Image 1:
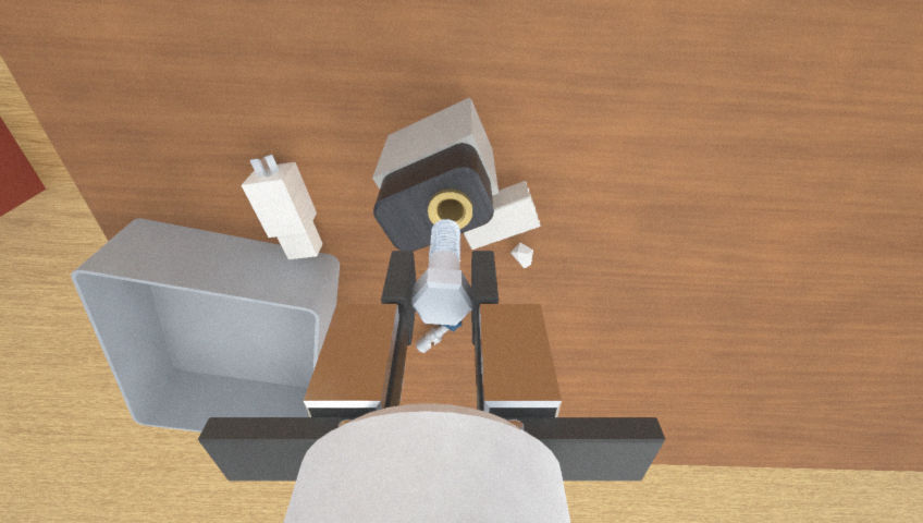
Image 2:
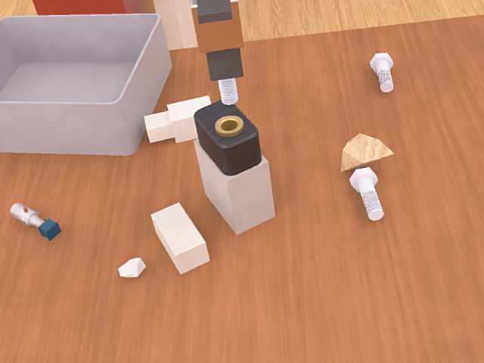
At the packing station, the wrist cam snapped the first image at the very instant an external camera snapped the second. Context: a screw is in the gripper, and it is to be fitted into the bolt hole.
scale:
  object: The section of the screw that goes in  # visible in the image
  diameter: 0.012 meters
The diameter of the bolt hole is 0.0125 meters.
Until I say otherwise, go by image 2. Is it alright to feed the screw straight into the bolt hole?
Not yet. Shift the screw 3.4 mm left and 1.1 mm to the near side. Then slide it straight in.
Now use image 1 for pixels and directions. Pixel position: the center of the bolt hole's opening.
[450, 212]
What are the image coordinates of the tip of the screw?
[446, 230]
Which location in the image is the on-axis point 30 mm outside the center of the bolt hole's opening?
[448, 251]
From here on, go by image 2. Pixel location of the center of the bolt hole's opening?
[229, 124]
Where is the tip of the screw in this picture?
[229, 99]
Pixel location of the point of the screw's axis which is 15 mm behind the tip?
[227, 82]
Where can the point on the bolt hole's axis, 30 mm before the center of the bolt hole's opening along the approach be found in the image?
[223, 90]
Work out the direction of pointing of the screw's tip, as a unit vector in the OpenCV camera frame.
[0.12, 0.72, 0.68]
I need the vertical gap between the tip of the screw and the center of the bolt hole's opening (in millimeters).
20.4 mm
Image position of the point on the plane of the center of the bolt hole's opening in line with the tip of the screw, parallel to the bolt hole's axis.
[233, 122]
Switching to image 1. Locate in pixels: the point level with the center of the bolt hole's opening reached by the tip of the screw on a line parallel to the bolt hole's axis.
[447, 205]
